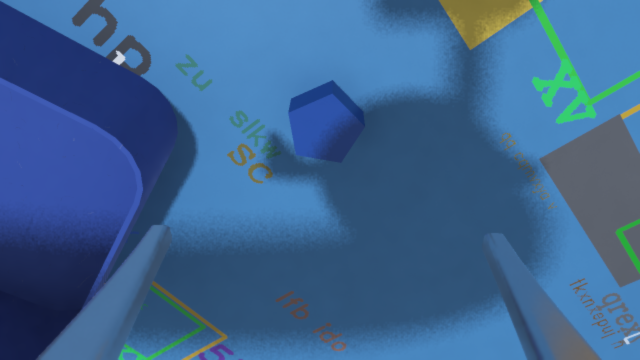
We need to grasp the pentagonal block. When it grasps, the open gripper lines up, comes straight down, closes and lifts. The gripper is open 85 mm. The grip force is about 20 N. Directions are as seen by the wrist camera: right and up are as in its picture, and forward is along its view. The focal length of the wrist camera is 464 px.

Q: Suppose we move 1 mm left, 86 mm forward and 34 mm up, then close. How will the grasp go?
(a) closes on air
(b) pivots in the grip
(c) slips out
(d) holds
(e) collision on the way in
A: d

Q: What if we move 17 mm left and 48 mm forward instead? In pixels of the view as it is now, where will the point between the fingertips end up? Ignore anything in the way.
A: (279, 221)

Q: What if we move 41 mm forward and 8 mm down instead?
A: (324, 245)

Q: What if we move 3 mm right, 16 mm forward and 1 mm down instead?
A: (335, 234)

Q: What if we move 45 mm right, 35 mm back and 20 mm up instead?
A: (560, 155)

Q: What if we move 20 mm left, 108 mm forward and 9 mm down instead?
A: (284, 227)

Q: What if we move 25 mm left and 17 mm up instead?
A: (235, 176)

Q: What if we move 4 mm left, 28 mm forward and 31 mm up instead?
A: (313, 133)

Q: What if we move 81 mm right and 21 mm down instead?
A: (625, 313)
